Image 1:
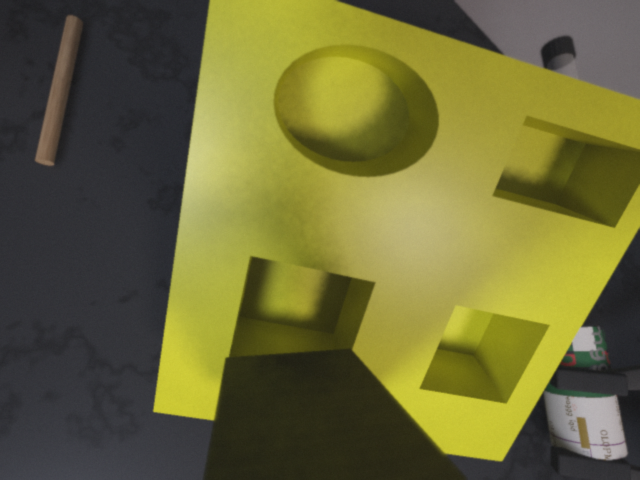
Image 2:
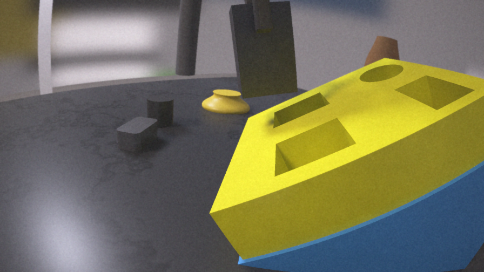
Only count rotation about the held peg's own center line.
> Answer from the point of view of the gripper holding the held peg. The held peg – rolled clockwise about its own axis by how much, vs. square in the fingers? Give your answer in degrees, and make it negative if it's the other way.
0.0
